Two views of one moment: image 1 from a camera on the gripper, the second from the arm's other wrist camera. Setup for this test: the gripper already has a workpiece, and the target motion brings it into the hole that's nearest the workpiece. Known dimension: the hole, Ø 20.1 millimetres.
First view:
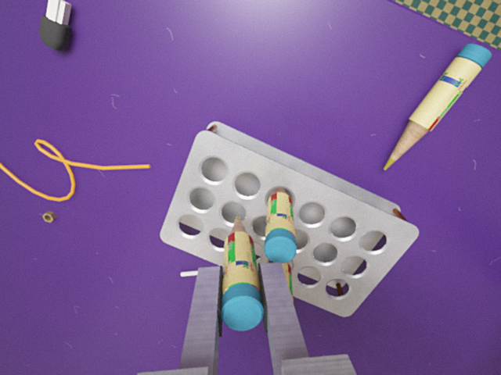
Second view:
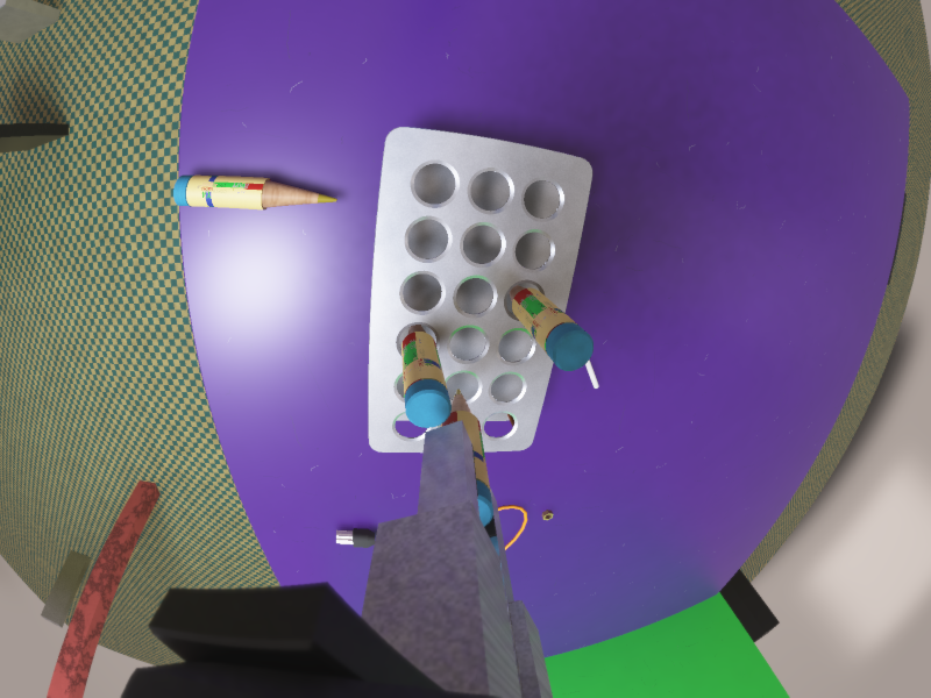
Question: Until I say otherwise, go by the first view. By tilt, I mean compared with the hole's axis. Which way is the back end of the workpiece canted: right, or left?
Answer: It's canted right.
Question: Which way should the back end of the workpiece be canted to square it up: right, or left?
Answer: It should be canted left.
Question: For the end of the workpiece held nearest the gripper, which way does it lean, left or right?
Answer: right
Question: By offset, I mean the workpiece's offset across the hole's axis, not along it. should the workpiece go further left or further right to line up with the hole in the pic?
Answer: further left
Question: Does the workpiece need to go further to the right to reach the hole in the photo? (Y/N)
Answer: N
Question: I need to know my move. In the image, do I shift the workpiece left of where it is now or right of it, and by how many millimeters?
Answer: Left of it, 4 mm
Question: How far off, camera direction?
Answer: 3 mm too close to the camera.
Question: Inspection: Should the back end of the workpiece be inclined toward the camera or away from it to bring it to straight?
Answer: The back end should be inclined 8° away from the camera.
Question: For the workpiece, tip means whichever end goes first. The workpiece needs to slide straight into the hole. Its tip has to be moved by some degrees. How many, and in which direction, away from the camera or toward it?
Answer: 8 degrees, toward the camera.
